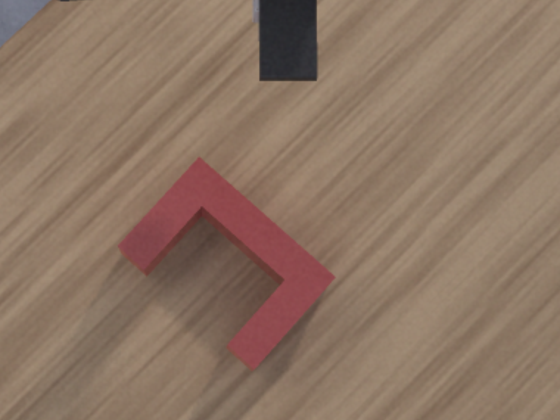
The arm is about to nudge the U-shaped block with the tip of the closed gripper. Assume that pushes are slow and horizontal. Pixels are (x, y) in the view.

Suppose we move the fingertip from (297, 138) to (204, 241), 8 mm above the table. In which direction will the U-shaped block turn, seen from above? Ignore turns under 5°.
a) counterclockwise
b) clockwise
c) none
a
